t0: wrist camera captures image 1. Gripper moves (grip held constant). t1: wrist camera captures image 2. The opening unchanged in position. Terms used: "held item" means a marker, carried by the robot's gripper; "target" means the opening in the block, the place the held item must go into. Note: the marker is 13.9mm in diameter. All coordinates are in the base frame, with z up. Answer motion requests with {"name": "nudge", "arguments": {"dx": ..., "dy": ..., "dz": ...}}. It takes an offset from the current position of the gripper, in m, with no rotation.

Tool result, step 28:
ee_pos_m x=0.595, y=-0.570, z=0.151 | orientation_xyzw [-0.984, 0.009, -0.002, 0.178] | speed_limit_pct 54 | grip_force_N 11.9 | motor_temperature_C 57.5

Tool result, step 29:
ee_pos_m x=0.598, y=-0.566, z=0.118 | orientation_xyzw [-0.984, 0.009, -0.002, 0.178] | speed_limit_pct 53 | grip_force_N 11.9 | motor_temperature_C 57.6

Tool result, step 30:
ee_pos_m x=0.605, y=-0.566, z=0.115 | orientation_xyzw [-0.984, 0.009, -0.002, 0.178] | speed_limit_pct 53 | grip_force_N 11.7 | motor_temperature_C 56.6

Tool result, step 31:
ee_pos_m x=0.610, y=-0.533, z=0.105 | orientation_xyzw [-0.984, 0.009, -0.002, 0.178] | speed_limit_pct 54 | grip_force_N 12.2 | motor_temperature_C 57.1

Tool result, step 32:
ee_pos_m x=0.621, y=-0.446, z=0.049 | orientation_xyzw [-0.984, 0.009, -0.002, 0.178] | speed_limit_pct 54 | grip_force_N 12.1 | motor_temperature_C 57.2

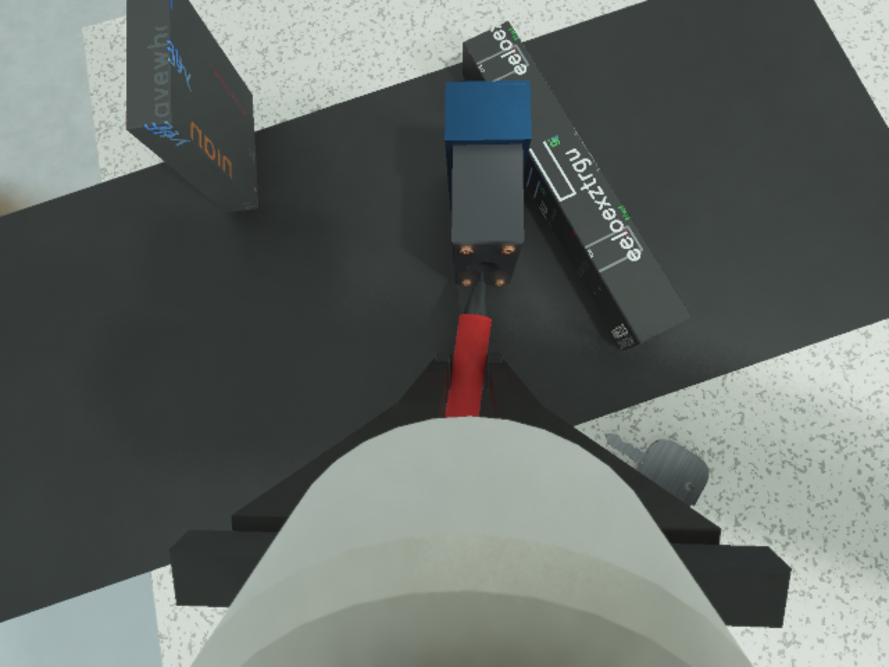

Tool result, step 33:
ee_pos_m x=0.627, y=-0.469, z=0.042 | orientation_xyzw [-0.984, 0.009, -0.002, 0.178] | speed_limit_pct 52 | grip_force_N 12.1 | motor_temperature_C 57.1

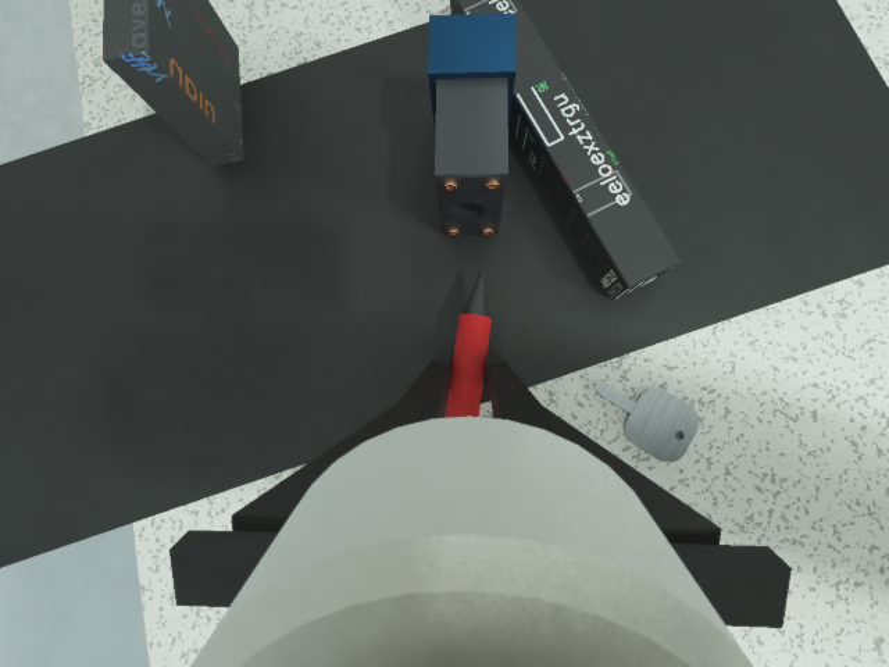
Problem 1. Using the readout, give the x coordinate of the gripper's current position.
0.627
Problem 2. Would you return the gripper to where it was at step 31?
{"name": "nudge", "arguments": {"dx": -0.017, "dy": -0.064, "dz": 0.063}}
